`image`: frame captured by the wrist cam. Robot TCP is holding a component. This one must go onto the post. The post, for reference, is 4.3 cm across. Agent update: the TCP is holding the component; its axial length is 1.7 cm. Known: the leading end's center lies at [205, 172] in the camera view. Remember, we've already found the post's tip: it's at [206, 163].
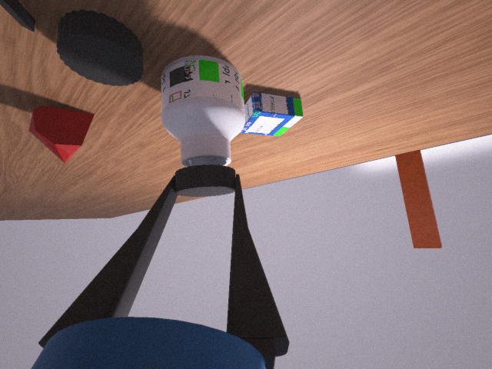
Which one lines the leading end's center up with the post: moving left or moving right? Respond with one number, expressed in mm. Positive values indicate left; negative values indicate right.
-0.8
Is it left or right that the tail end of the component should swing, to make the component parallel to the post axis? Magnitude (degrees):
0°
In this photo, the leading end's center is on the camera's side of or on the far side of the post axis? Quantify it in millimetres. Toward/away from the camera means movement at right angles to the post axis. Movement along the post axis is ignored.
Unclear from this view: probably between 16.0 mm to the camera's side and 2.0 mm to the camera's side. A closer look or another angle would help.
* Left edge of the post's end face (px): [182, 163]
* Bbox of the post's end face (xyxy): [182, 155, 229, 169]
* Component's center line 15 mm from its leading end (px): [206, 190]
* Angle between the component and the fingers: 45°
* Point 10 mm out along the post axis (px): [206, 174]
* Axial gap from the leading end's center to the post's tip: 10.1 mm
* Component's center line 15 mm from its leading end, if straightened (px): [206, 190]
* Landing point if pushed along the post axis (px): [205, 161]
